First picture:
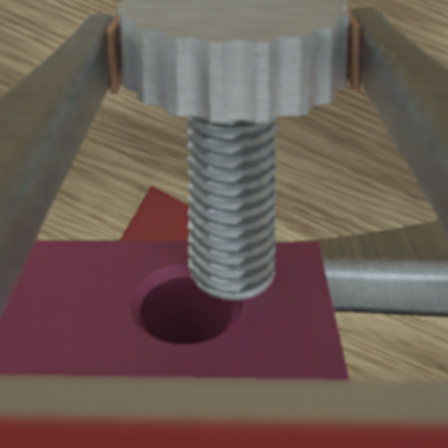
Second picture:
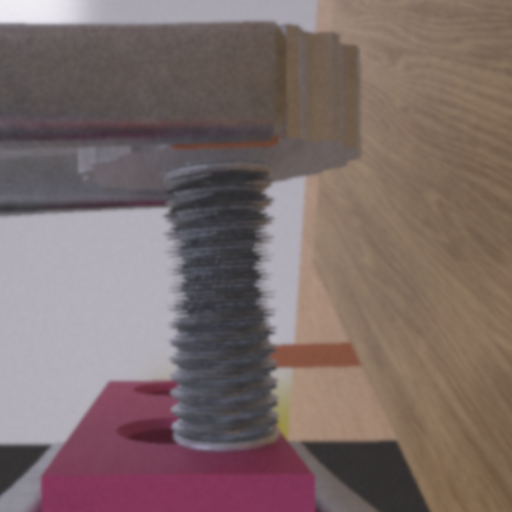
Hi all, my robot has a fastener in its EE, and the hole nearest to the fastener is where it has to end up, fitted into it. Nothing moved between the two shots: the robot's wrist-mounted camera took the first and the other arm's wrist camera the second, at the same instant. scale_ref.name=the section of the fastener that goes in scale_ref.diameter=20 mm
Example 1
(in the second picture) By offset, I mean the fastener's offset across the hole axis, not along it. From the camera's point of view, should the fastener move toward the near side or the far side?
Toward the far side.

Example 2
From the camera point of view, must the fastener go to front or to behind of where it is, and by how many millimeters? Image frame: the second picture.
To behind, 9.5 mm

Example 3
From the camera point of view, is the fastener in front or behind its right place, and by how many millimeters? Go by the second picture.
In front, 9.5 mm

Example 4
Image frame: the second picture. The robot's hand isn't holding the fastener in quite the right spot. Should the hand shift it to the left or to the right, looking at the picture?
It should shift it to the left.

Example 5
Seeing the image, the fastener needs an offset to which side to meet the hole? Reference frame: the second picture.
The left
